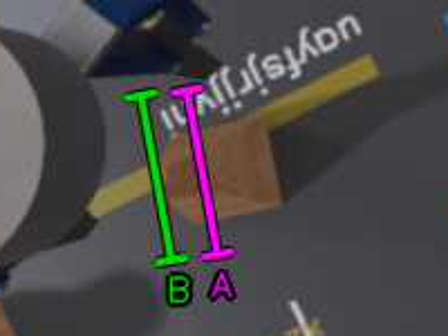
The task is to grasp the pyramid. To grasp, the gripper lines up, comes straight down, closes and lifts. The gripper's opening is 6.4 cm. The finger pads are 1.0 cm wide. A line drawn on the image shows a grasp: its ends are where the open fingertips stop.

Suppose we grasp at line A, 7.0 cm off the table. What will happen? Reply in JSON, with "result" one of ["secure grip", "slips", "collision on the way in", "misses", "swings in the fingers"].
{"result": "secure grip"}
